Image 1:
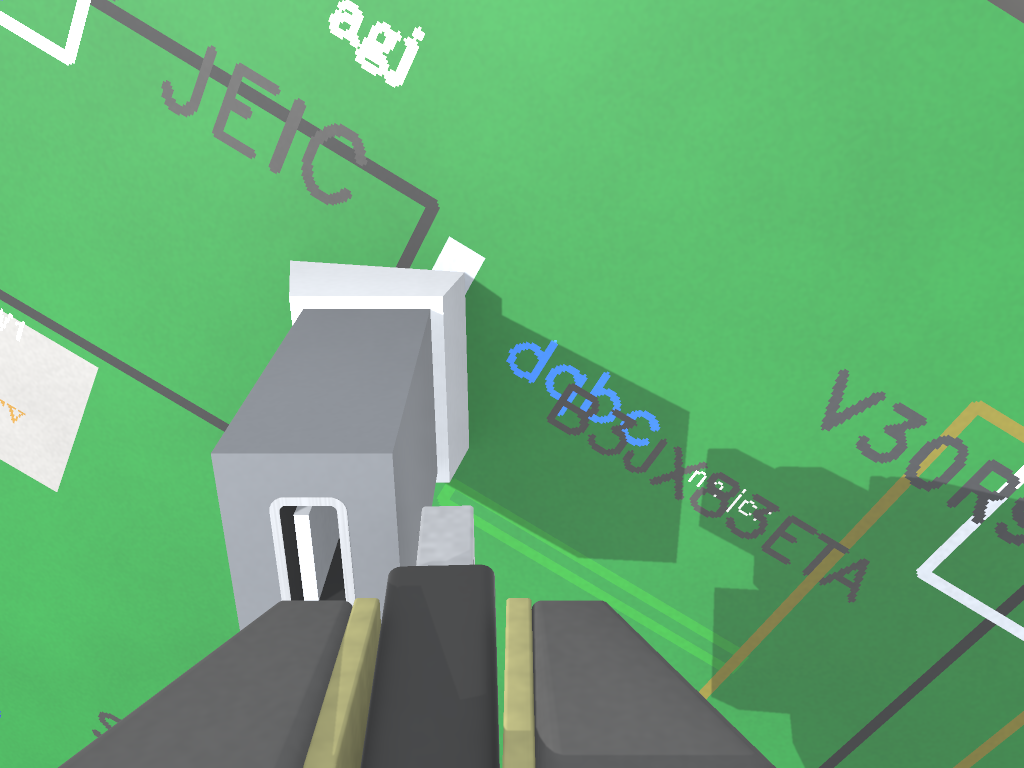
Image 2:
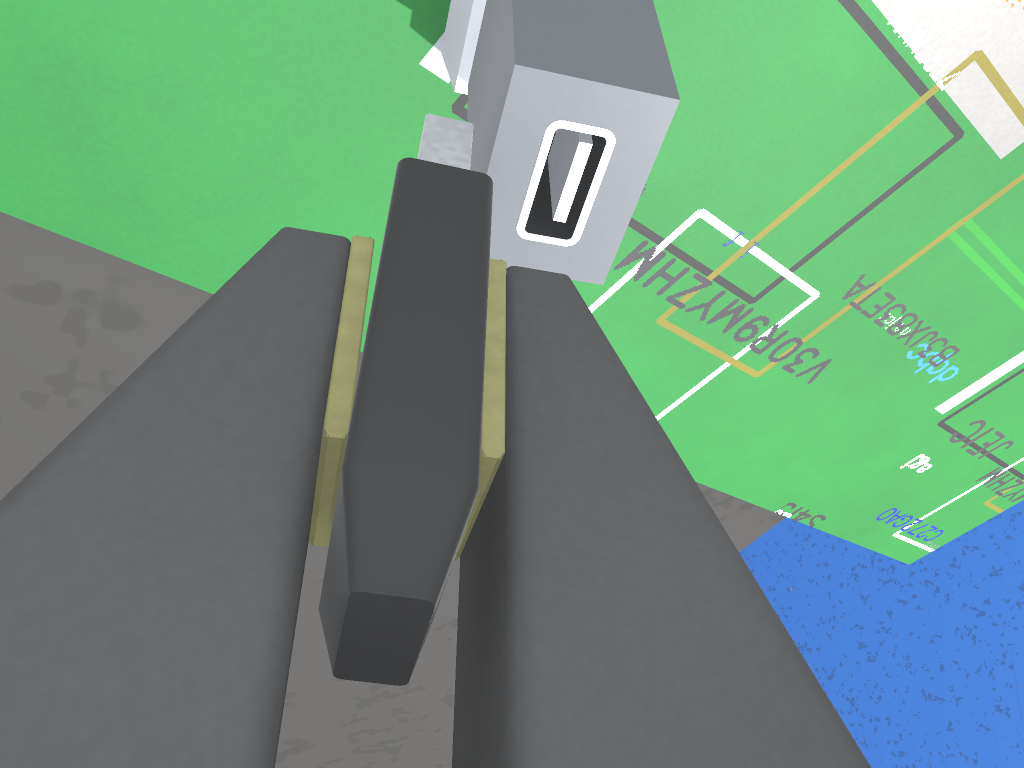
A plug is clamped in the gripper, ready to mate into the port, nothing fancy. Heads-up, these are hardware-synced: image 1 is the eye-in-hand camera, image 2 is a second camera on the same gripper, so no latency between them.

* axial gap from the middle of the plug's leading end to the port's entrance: 0.4 mm
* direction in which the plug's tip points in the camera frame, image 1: [-0.04, -0.44, 0.90]
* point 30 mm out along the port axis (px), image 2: [587, 419]
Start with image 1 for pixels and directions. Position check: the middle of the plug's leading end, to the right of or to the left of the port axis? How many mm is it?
11.8 mm right
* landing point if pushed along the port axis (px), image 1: [450, 557]
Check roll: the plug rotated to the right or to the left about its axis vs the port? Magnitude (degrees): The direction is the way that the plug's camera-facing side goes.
0°
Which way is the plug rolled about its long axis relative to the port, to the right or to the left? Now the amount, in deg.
0°
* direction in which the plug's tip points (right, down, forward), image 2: [0.01, -0.73, 0.69]
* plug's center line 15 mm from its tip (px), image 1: [444, 681]
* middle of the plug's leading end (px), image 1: [449, 560]
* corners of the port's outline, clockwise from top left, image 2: [556, 127], [608, 137], [570, 240], [523, 231]
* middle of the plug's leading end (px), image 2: [438, 171]
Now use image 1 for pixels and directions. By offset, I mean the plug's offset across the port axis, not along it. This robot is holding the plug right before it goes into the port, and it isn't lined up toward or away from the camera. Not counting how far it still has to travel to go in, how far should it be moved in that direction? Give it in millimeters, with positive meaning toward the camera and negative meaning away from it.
-3.8 mm
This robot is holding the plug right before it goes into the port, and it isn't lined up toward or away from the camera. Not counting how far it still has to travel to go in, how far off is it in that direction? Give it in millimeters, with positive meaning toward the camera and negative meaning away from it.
+3.8 mm
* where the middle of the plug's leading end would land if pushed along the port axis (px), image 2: [439, 169]
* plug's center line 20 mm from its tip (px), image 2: [421, 309]
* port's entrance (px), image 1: [314, 564]
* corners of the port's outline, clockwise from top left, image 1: [278, 505], [336, 505], [348, 619], [293, 619]
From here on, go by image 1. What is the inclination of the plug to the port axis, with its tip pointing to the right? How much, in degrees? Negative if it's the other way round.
-3
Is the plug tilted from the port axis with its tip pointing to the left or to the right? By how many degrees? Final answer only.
3° left
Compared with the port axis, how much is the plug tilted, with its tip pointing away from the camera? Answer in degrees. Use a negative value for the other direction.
-1
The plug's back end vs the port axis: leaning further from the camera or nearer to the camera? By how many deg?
1° further
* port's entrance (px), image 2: [563, 186]
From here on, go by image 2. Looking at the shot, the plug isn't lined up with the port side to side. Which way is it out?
Left
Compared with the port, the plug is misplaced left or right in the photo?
Left
